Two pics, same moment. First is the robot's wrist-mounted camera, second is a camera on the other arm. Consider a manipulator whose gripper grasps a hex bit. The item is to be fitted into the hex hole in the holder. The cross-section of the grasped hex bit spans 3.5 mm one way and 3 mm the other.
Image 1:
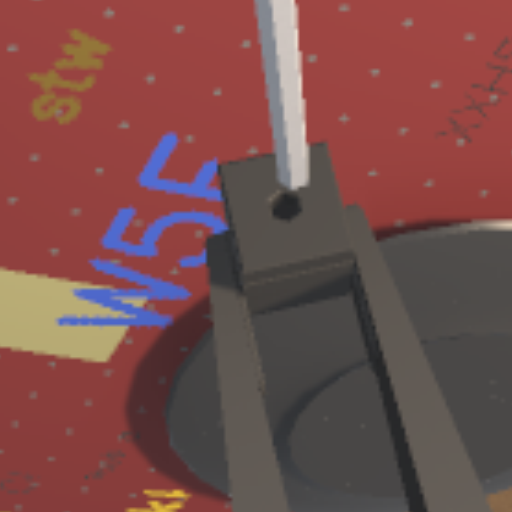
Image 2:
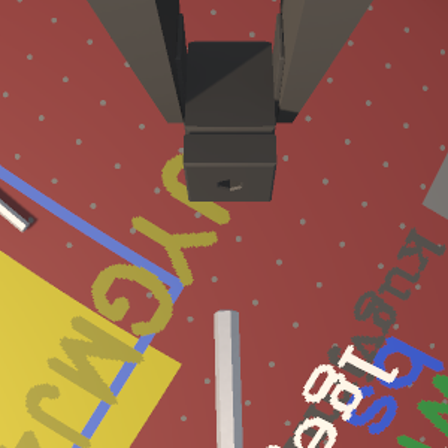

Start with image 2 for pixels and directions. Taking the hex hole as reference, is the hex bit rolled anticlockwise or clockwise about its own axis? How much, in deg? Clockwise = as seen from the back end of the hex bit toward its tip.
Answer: Unclear from this view: probably between 27.0° clockwise and 2.0° anticlockwise. A closer look or another angle would help.

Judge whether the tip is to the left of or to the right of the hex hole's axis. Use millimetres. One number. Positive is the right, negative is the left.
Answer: -0.5

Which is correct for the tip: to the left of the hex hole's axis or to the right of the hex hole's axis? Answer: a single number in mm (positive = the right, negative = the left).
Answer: -0.5

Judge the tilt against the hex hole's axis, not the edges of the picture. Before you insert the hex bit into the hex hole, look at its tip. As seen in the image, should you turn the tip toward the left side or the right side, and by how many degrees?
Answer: The right side, 1.5 degrees

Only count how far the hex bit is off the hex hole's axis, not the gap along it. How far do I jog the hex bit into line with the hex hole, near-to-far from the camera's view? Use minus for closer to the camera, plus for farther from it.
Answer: +3.5 mm
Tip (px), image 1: [293, 175]
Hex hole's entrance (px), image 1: [284, 205]
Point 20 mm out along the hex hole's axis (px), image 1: [282, 151]
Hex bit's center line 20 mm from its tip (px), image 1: [287, 110]
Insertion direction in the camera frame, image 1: [0.02, 0.51, 0.86]
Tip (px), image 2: [226, 311]
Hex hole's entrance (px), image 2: [229, 185]
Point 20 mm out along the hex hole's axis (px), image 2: [229, 308]
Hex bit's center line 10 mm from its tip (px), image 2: [228, 381]
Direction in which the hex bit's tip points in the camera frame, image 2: [-0.03, -0.84, 0.54]
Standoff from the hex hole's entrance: 21.3 mm
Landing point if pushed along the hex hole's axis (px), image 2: [226, 175]
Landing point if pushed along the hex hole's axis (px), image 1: [295, 231]

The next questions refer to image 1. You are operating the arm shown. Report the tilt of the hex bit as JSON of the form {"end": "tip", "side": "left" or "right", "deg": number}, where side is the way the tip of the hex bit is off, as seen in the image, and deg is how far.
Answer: {"end": "tip", "side": "right", "deg": 1.5}

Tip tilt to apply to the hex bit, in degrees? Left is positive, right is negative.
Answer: +1.5°
